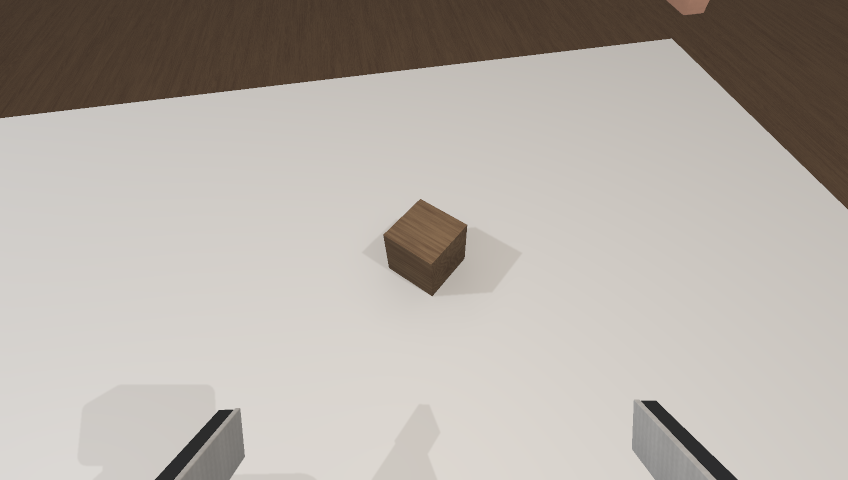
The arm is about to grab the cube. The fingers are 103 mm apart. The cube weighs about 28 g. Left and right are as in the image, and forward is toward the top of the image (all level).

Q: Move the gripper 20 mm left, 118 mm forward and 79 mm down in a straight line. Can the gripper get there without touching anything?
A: Yes.
